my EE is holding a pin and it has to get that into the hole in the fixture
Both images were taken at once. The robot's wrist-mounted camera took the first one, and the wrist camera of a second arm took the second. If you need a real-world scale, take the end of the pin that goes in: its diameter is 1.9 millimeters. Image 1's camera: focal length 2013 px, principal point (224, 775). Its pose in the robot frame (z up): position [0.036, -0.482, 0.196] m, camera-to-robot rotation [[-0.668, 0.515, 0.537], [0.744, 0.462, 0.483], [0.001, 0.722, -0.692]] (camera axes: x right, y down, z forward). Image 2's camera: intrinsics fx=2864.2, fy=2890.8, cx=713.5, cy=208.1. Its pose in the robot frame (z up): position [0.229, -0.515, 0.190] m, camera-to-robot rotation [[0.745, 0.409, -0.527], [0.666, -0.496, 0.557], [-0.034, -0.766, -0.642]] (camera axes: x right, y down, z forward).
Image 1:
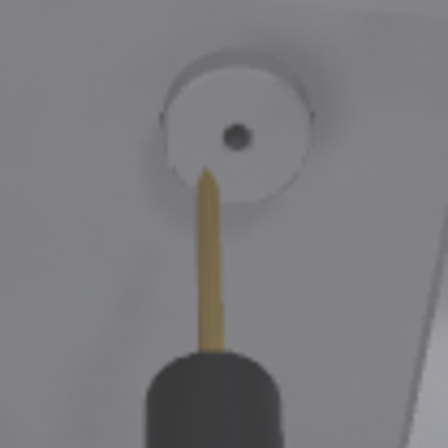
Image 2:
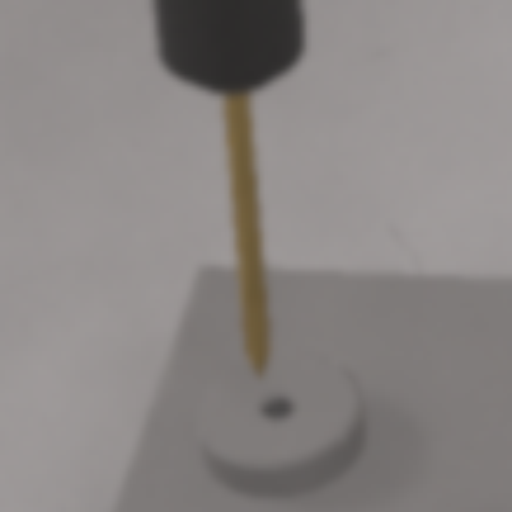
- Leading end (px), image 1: (206, 168)
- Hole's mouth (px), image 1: (237, 139)
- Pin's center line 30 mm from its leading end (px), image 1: (213, 409)
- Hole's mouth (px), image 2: (278, 405)
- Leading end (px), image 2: (260, 378)
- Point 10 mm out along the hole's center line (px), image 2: (260, 305)
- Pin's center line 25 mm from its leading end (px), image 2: (236, 100)
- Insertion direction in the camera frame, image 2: [0.03, 0.77, 0.64]
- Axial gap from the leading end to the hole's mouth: 5 mm
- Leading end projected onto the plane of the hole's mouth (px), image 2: (270, 429)
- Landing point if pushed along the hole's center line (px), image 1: (206, 136)
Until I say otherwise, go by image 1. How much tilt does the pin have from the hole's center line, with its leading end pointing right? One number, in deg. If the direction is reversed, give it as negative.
-1
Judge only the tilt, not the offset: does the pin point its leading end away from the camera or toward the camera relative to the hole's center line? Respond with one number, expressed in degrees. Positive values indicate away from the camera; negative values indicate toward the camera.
-4
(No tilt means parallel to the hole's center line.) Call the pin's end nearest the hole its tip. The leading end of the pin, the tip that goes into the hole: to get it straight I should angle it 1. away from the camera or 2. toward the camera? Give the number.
1
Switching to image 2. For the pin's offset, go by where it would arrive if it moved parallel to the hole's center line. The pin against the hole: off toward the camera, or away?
toward the camera
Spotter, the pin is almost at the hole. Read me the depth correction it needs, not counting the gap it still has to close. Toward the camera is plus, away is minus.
-2 mm
